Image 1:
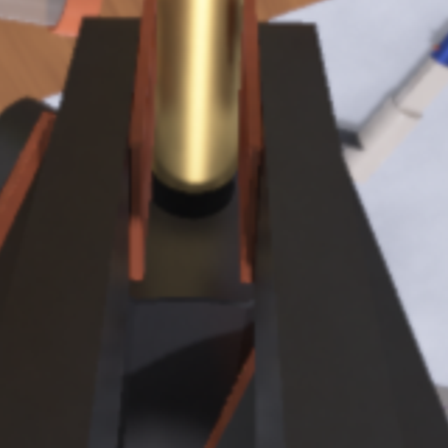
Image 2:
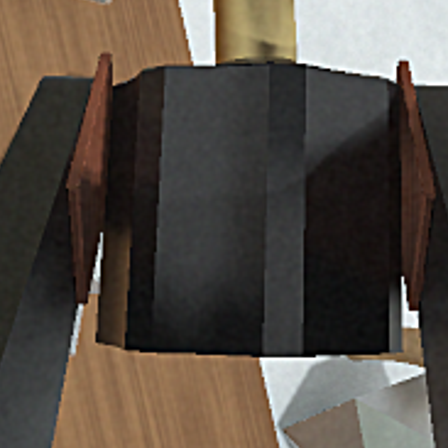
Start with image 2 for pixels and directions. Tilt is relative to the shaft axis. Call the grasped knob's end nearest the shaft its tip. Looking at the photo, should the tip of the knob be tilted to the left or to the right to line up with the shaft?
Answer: To the left.
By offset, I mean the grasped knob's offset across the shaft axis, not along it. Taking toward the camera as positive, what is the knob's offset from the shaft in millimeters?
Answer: 1 mm
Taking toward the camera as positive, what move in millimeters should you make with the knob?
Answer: -1 mm
